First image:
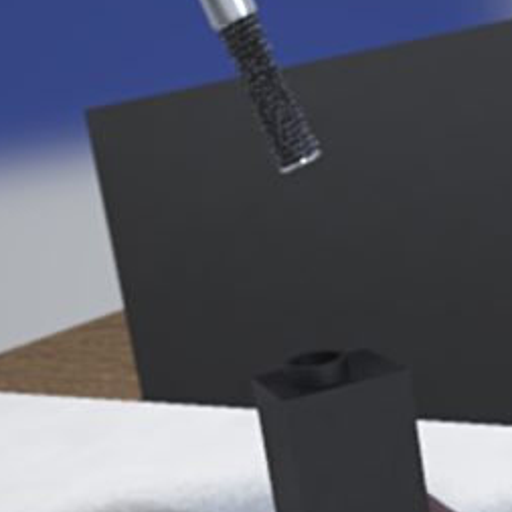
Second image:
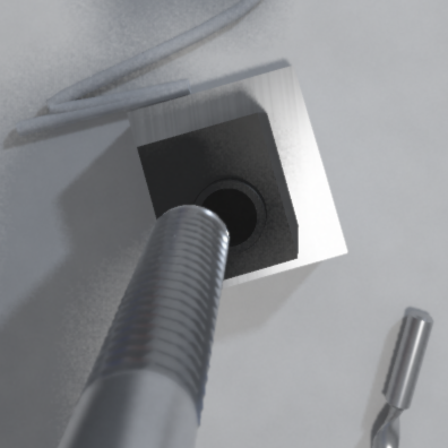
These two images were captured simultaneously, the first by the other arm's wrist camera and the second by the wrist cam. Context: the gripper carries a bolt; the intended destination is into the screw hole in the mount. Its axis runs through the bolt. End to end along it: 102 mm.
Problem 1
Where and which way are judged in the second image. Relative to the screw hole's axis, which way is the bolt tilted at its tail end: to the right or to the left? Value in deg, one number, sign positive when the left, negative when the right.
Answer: -1
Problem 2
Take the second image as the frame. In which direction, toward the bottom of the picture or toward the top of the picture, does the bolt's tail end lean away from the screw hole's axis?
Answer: Down
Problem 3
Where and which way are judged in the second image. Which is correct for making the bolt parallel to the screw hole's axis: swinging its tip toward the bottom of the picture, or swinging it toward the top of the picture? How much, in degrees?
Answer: Down, 16 degrees
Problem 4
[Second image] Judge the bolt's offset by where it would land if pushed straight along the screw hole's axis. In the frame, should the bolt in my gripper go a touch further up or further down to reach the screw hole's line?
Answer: down
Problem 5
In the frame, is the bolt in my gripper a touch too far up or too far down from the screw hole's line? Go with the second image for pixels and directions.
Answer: up
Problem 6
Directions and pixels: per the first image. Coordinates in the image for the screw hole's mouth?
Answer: (315, 358)
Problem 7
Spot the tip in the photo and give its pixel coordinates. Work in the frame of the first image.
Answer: (301, 163)
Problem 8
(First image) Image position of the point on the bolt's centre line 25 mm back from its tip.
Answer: (269, 94)
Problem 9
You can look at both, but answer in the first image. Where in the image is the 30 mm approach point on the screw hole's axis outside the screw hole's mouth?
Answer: (302, 275)
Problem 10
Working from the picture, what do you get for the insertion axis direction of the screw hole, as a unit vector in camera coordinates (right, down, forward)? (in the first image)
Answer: [0.16, 0.97, 0.18]
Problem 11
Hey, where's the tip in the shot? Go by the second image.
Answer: (190, 240)
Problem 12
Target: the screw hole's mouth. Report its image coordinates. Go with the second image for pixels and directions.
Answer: (227, 217)
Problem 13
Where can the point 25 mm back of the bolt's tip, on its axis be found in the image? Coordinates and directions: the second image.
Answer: (169, 309)
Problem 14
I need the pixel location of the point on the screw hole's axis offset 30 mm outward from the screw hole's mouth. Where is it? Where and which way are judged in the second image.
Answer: (215, 235)
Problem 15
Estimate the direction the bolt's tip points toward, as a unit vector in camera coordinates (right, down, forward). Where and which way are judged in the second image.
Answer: [-0.03, -0.22, 0.97]
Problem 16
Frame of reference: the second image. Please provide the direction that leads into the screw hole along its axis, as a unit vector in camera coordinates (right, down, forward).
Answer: [-0.01, 0.05, 1.00]
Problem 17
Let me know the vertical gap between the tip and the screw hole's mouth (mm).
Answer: 68.4 mm
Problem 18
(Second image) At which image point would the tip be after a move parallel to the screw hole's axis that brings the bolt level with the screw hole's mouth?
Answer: (227, 197)
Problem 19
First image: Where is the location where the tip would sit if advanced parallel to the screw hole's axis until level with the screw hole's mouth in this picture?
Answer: (331, 355)
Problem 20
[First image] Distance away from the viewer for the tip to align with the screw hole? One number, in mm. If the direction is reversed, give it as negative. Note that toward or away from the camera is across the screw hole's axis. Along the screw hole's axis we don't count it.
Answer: -0.4
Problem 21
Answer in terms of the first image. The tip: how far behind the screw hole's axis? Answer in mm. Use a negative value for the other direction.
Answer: 0.4
